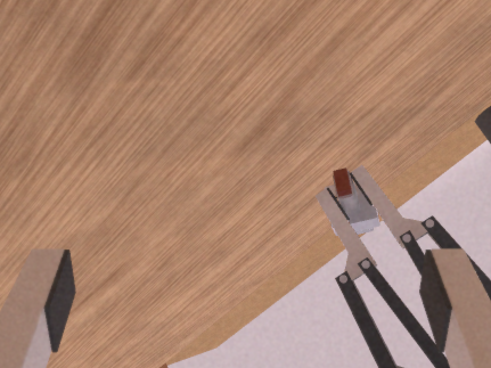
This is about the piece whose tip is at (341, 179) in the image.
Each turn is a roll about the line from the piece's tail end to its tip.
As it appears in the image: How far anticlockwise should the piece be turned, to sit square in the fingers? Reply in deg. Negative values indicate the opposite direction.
19

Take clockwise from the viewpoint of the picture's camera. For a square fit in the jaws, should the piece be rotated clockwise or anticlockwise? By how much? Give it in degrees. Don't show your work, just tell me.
19° anticlockwise

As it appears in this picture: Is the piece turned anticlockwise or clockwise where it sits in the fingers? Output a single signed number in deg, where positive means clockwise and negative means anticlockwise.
19
